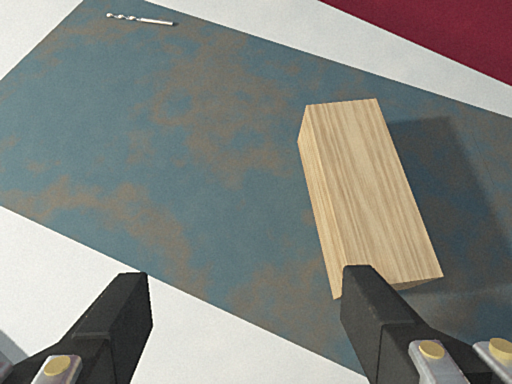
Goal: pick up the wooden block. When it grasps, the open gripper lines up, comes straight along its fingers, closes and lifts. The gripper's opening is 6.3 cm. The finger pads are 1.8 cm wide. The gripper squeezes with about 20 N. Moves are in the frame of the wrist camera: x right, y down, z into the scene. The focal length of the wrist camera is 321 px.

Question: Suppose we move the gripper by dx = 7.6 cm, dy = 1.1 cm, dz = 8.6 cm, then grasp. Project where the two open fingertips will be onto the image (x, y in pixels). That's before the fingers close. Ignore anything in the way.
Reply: [324, 269] and [428, 266]

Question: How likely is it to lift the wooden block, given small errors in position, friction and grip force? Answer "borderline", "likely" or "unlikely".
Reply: likely
